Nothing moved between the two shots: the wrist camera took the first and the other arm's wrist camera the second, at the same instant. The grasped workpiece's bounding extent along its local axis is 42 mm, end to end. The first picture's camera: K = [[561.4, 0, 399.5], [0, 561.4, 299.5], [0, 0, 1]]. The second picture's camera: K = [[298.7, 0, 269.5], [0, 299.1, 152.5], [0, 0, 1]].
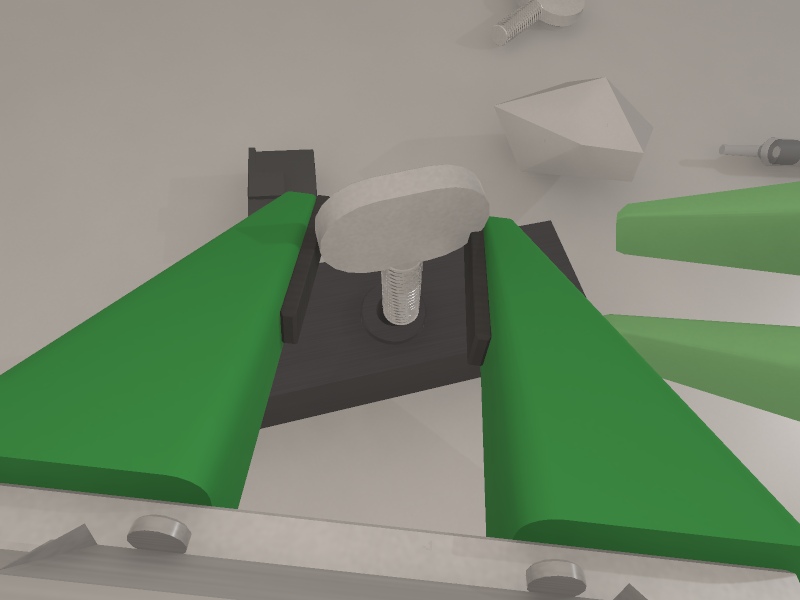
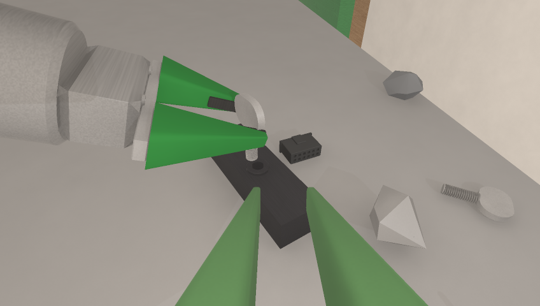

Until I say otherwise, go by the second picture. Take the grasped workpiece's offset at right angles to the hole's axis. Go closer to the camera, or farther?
Farther.

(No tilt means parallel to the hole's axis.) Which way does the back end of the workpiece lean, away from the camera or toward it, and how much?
Away from the camera, 4 degrees.

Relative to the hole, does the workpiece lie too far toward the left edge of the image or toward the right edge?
It lies too far toward the left edge.
